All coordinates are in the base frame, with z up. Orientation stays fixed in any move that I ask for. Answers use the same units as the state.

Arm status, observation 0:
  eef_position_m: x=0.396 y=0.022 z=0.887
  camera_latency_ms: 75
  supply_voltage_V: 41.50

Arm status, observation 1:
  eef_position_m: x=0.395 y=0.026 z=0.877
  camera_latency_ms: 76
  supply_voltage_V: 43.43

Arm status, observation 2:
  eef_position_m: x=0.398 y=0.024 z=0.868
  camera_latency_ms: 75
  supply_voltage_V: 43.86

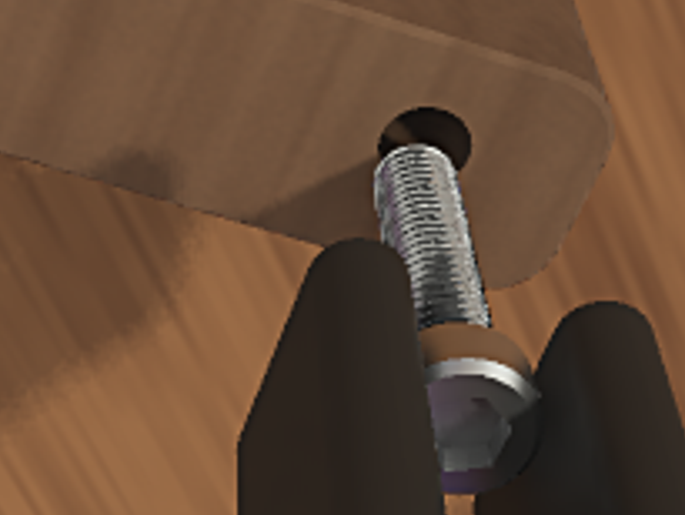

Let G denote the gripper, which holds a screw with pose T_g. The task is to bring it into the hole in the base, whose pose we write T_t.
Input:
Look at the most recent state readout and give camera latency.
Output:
75 ms
